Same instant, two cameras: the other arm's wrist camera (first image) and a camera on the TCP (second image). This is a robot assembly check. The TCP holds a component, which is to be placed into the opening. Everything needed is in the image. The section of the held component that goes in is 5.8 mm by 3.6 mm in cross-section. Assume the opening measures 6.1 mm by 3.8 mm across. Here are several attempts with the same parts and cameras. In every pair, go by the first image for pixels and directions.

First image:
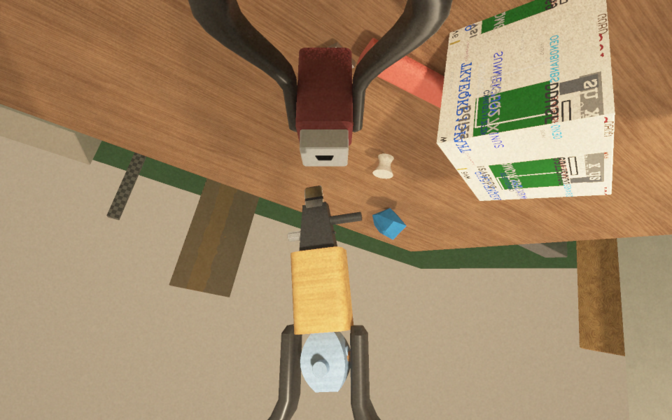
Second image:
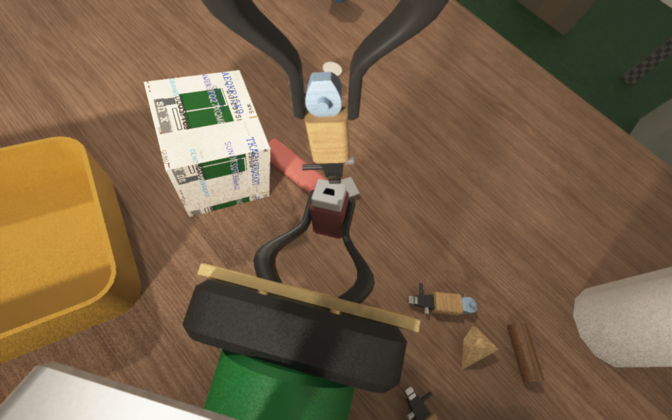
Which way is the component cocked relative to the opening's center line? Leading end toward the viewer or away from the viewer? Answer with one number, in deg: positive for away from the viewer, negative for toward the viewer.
-1
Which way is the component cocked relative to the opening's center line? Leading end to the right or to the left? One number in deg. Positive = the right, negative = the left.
-5
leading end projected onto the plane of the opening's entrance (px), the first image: (315, 157)

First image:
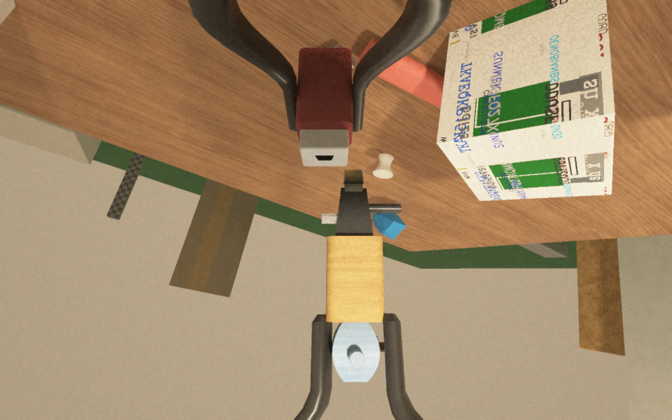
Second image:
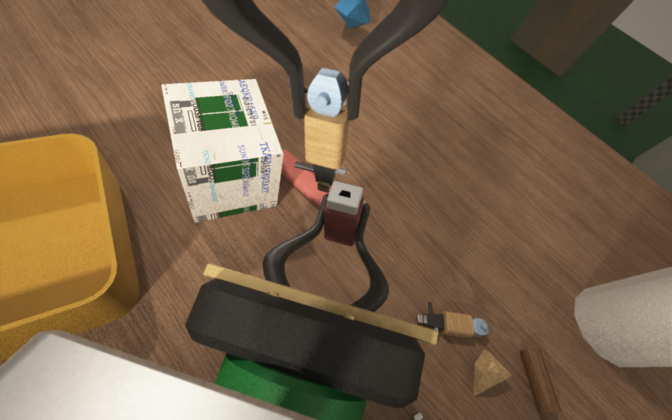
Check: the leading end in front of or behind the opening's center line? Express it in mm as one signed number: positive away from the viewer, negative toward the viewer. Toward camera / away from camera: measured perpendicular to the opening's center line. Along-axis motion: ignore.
-5.9
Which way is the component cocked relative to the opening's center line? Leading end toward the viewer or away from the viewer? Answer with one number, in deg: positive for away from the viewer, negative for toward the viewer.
-5
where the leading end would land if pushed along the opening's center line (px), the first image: (352, 149)

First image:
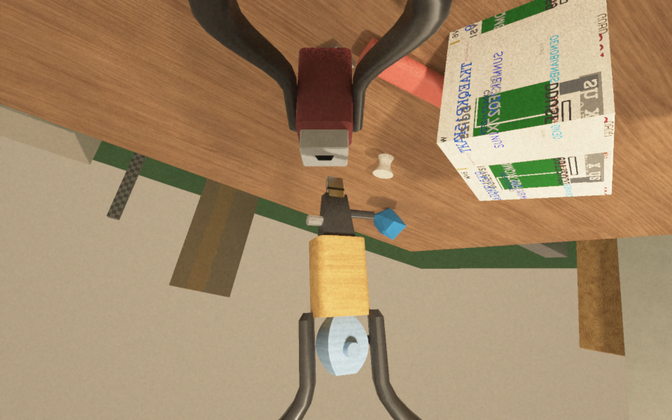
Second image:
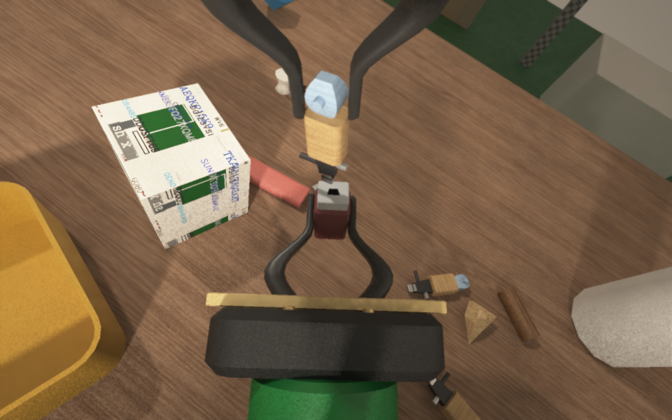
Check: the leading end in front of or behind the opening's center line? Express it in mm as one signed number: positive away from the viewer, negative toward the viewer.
1.9
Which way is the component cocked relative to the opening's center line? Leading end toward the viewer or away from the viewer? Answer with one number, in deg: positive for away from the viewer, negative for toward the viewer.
0
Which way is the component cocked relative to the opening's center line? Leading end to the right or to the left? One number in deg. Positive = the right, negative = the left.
-3
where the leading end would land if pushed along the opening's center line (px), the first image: (333, 160)

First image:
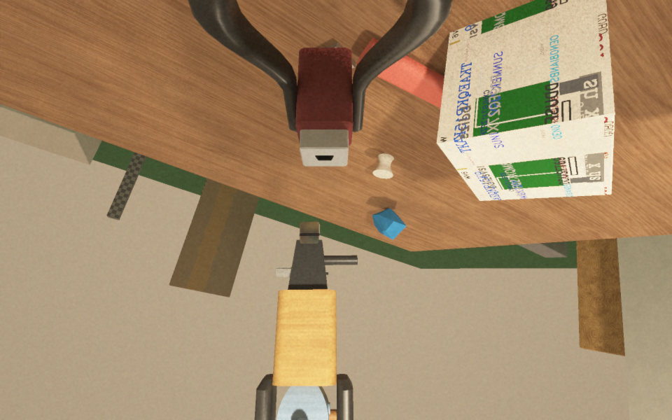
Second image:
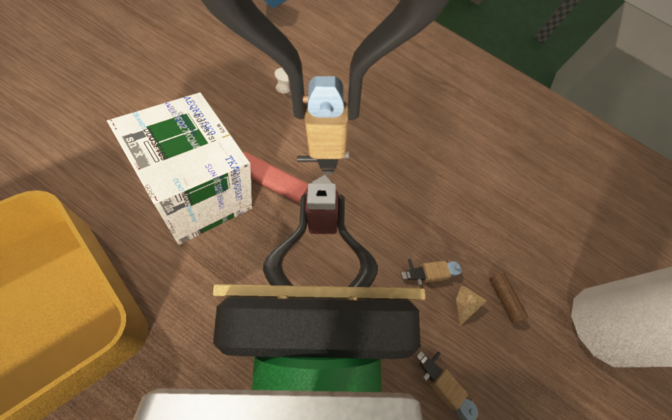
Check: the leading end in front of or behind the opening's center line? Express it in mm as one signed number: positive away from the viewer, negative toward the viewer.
-0.8
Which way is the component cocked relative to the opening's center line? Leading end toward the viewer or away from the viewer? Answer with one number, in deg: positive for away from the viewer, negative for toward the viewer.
5
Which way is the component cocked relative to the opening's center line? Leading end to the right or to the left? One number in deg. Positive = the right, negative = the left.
0
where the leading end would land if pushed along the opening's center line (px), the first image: (312, 156)

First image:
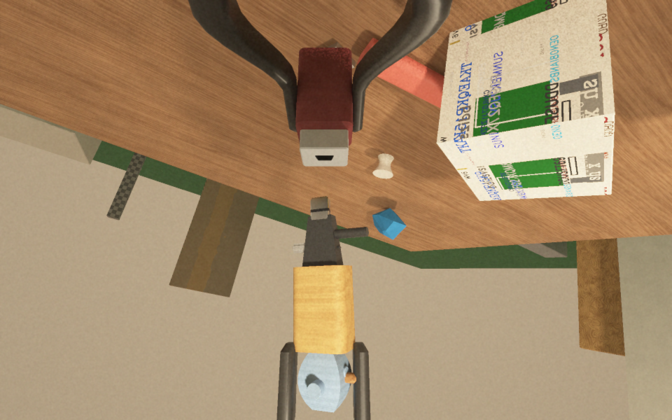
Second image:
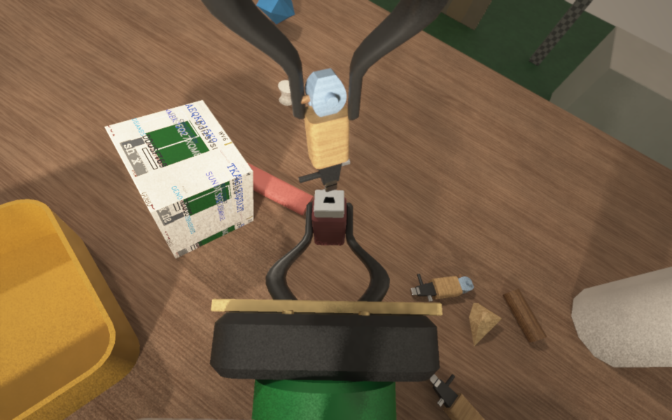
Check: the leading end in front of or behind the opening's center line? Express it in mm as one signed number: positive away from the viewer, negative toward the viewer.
-3.4
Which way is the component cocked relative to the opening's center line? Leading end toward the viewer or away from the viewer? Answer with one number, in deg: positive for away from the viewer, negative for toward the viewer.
-6
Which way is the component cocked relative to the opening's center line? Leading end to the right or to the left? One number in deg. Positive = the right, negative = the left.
-2
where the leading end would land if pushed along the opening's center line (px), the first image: (322, 153)

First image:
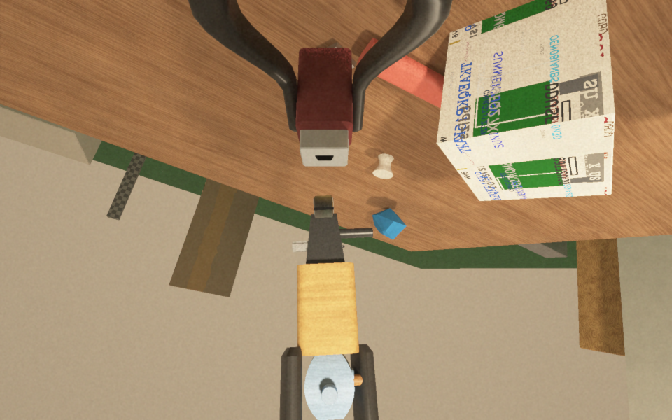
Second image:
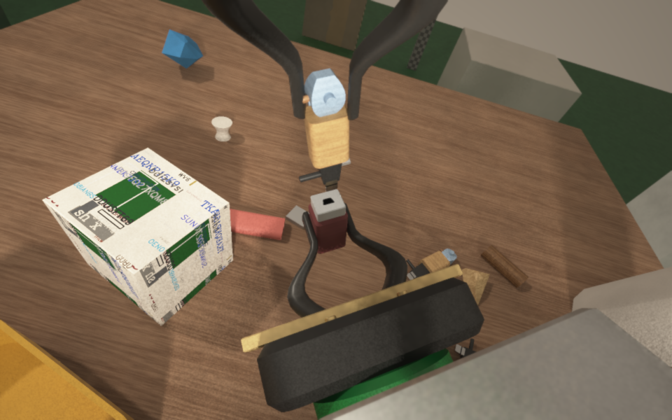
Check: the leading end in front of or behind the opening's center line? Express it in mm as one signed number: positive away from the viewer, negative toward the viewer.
-4.4
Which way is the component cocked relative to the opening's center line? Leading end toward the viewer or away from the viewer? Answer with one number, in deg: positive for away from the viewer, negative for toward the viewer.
-1
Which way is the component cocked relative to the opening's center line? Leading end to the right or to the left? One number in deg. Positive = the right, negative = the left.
-3
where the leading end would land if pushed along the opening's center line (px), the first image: (324, 151)
